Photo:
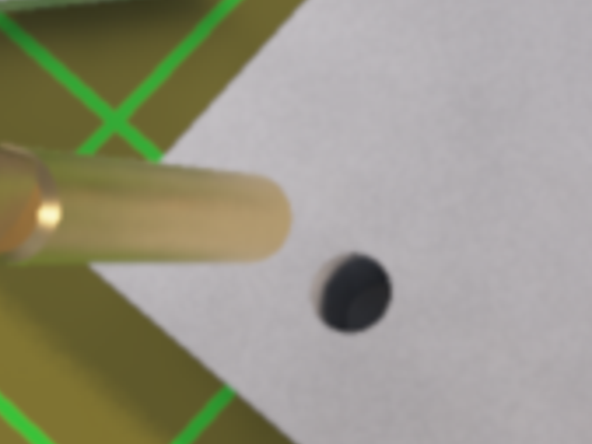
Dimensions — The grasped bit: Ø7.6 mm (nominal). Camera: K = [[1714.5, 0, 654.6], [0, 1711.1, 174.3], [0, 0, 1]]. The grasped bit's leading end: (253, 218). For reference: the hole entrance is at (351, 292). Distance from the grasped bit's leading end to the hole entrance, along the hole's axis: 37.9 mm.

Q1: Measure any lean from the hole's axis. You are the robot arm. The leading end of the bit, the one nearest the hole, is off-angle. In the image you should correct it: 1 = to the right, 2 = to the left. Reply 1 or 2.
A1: 2
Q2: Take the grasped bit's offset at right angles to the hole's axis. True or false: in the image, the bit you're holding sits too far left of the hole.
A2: True
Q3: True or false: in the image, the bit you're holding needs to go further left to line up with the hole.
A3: False
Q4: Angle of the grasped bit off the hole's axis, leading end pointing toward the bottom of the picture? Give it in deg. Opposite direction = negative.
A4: -10
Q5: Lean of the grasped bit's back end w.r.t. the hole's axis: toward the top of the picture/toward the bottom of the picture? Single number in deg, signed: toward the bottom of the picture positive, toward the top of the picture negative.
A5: 10
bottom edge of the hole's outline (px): (349, 333)
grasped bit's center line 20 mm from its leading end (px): (135, 212)
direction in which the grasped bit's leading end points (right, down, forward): [0.20, 0.05, 0.98]
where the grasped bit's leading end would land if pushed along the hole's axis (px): (337, 290)
